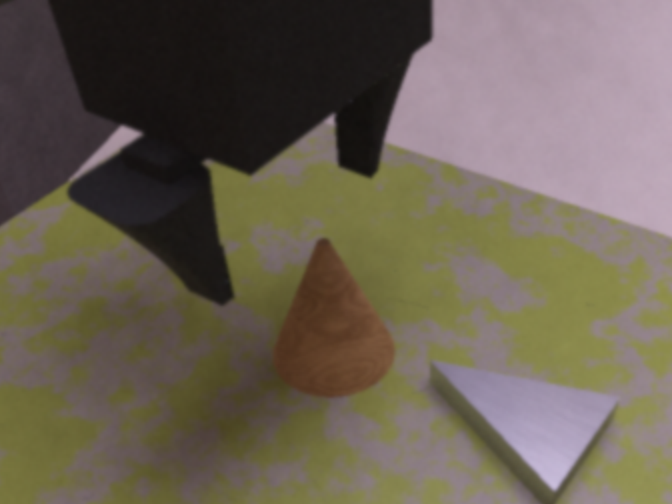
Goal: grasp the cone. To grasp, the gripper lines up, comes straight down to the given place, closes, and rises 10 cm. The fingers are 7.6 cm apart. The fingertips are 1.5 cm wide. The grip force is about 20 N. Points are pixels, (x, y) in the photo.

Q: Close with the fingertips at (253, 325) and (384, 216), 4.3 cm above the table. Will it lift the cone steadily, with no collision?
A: Yes.
